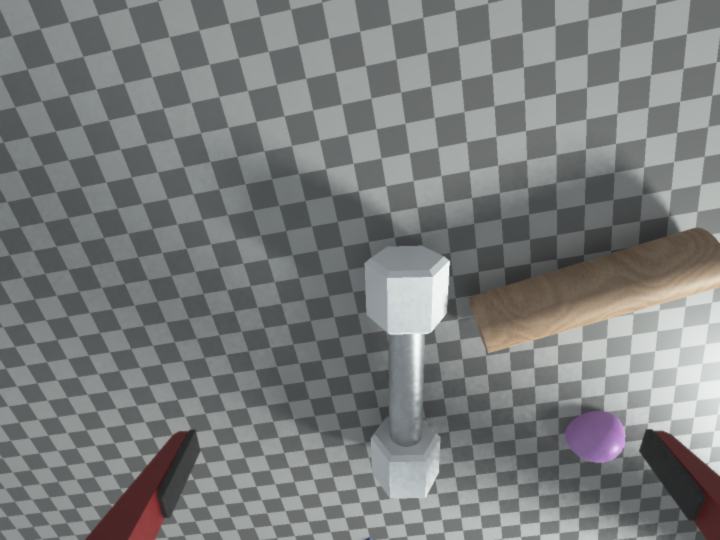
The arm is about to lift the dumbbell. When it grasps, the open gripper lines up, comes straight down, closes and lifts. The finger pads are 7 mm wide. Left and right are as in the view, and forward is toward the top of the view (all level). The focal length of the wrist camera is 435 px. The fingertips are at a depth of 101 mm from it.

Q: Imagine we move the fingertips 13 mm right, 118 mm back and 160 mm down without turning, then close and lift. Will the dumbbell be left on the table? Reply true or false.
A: true
